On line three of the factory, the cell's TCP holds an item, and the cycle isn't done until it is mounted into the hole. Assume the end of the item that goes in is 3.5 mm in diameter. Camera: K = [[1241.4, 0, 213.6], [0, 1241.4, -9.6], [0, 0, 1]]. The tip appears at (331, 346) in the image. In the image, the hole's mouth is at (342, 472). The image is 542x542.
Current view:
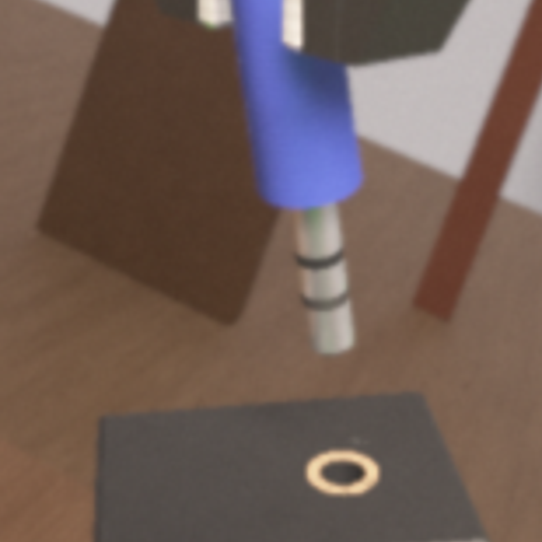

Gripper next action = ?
Swing the item's tail end 5° right and 6° away from the camera, pivoting on its tip. Shift the item 1 mm right and 1 mm away from the camera. Then push it straight in.
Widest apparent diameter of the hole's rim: 48 px
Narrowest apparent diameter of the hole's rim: 28 px
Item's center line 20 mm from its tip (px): (299, 107)
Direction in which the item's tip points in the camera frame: [0.15, 0.94, 0.30]
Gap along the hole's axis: 11 mm
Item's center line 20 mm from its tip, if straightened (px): (325, 95)
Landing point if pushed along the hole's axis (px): (335, 478)
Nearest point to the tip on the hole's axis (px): (339, 341)
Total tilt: 8°
